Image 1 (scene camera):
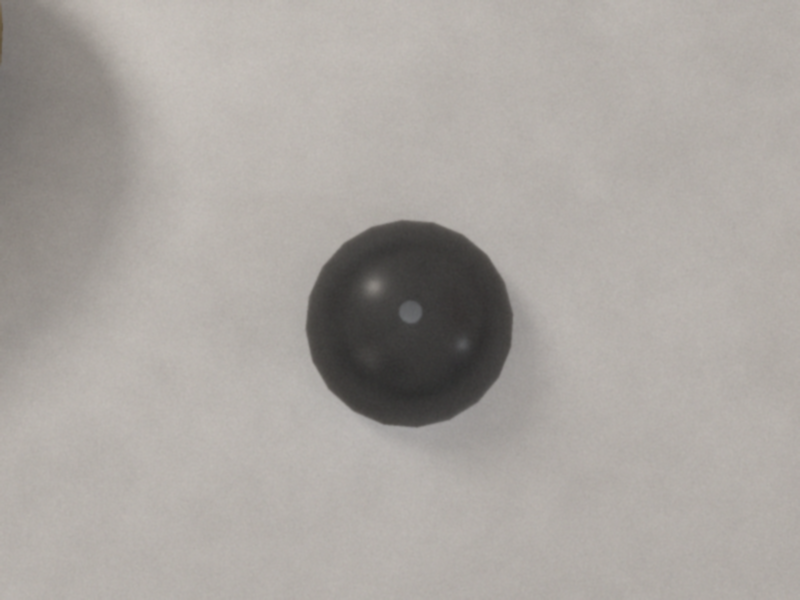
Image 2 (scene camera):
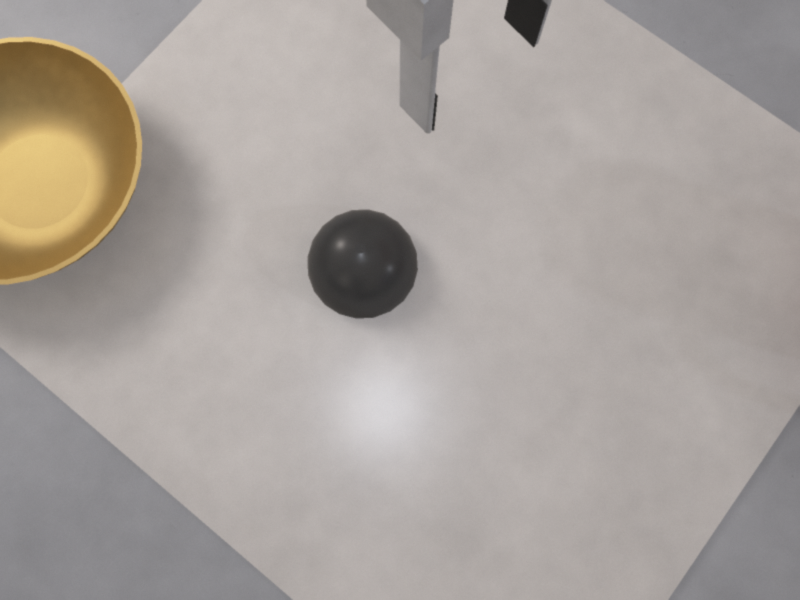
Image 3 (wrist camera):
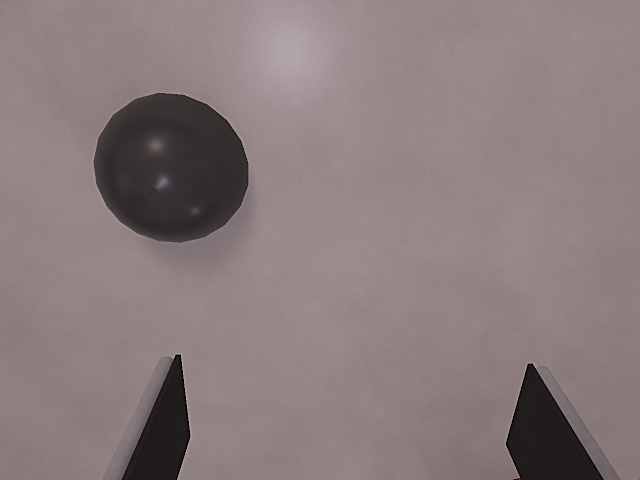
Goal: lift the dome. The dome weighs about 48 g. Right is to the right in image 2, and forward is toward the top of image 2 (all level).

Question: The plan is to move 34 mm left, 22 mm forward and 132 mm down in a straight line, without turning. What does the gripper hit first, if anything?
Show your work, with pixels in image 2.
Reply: Path of the gripper's tip: (469, 73) to (395, 149)
Height above the table: 143 mm to 11 mm
Nothing is in the way.
Answer: Nothing
